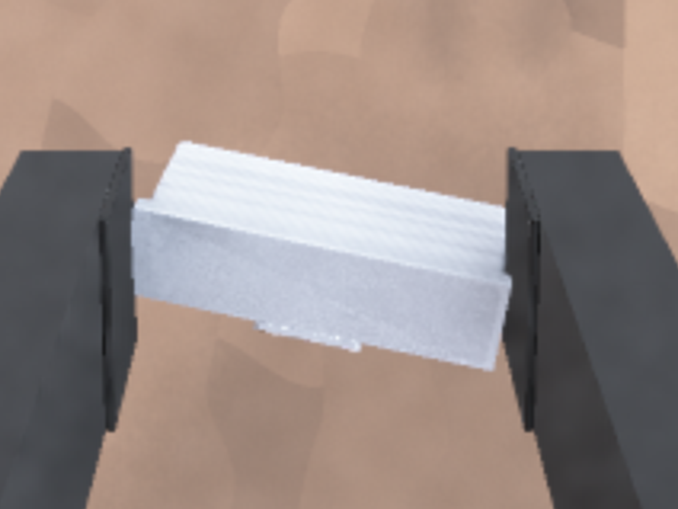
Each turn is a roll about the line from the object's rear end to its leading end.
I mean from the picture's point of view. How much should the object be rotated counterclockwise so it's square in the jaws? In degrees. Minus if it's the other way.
8
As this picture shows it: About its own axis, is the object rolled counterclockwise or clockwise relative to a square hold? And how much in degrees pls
Clockwise, 8 degrees
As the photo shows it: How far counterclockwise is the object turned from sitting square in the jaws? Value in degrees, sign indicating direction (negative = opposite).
-8
